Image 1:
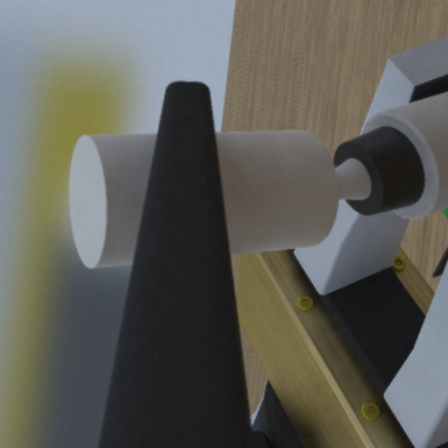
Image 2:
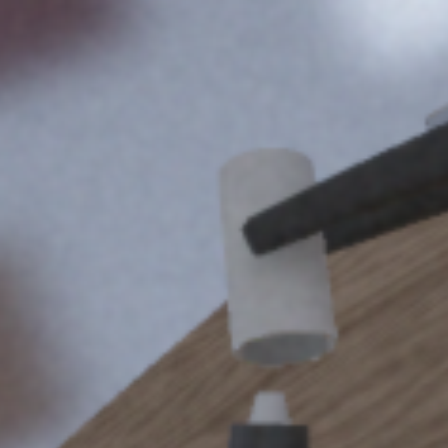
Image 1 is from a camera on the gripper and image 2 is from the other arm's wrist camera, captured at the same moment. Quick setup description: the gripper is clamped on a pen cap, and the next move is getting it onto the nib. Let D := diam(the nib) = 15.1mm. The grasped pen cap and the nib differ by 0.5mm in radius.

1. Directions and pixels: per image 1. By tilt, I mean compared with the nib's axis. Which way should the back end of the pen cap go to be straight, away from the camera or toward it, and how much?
Away from the camera, 5 degrees.
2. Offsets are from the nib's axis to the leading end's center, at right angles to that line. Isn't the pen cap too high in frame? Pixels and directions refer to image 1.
Yes
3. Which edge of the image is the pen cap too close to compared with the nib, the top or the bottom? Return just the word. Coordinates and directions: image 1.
top
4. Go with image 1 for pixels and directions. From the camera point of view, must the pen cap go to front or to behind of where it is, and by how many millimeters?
To behind, 6.1 mm
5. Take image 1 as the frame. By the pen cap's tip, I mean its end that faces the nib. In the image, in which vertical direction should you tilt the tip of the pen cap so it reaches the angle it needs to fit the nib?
Up
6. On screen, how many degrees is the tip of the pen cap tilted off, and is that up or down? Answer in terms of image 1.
12°, down
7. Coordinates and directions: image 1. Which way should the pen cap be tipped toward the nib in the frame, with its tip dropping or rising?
rising
